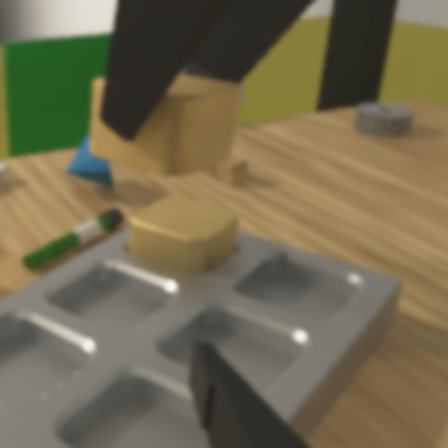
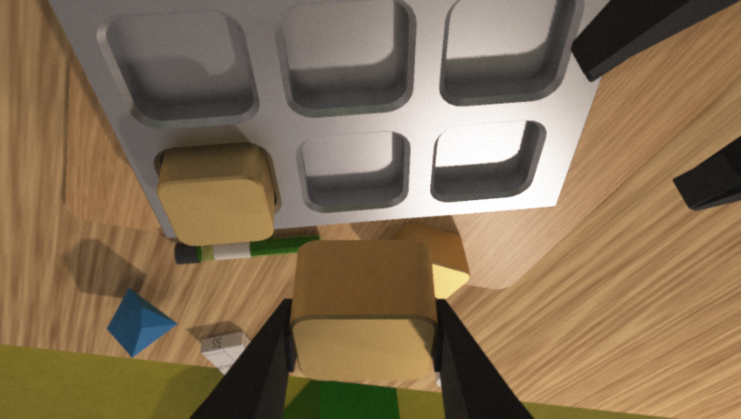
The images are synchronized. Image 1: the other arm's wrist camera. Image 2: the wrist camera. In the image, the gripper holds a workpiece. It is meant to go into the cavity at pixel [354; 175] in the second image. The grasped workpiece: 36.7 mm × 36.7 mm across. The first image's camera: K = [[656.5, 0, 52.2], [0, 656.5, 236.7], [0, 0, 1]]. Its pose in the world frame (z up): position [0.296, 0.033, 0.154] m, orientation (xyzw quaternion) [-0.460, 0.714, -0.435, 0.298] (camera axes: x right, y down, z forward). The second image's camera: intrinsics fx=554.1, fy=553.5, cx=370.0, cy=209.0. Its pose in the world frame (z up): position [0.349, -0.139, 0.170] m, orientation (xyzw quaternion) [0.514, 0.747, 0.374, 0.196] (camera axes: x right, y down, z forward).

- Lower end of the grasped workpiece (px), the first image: (160, 156)
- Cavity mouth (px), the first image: (111, 292)
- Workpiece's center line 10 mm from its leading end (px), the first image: (163, 126)
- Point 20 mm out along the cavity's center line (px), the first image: (111, 246)
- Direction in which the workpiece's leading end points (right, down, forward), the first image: [-0.04, 0.92, 0.39]
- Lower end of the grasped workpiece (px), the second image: (364, 276)
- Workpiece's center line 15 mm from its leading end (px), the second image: (364, 322)
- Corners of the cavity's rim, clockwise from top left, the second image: (298, 142), (406, 133), (403, 203), (309, 211)
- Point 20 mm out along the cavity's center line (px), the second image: (358, 214)
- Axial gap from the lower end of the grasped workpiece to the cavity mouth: 58.8 mm
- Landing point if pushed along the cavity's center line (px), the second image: (350, 139)
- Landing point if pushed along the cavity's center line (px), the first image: (152, 308)
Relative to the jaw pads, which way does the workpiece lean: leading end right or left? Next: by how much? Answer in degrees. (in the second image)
0 deg
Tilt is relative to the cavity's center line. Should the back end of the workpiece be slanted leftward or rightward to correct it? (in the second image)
It should be slanted rightward.
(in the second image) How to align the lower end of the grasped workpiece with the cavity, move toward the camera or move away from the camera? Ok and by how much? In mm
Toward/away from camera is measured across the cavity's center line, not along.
18.6 mm away
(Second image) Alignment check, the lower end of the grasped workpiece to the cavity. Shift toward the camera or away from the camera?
Away
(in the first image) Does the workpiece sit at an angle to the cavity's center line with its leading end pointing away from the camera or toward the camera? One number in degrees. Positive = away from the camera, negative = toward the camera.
-4
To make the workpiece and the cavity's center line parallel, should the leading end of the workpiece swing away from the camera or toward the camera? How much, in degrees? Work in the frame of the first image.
4 deg away
